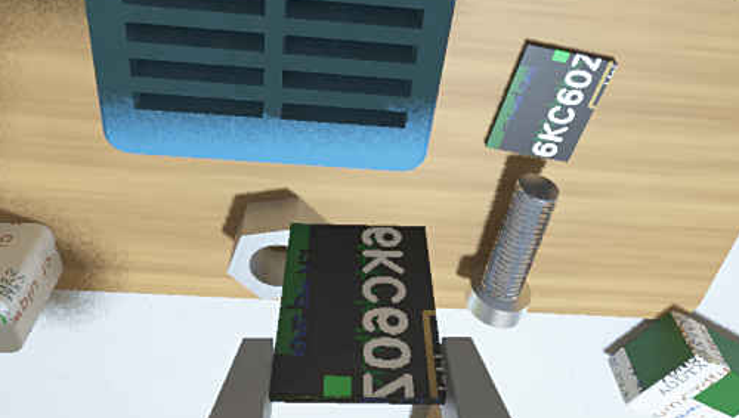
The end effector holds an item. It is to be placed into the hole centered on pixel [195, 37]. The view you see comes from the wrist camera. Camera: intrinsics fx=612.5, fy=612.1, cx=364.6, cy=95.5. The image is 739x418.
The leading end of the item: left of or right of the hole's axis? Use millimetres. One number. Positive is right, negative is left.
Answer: 35
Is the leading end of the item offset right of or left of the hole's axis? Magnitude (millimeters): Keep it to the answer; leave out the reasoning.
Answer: Right, 35 mm
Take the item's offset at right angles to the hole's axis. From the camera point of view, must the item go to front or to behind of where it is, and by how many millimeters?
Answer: To front, 19 mm
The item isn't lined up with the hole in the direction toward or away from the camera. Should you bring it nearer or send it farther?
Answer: Nearer
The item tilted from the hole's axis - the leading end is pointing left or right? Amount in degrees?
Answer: Right, 0.3°
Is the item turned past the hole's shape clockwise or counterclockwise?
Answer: counterclockwise
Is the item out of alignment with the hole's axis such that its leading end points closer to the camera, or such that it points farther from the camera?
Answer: Closer
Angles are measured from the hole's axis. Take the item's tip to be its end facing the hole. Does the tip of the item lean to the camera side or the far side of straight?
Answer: It leans to the camera side, by 2.3°.
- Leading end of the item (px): (357, 228)
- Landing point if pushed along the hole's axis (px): (356, 147)
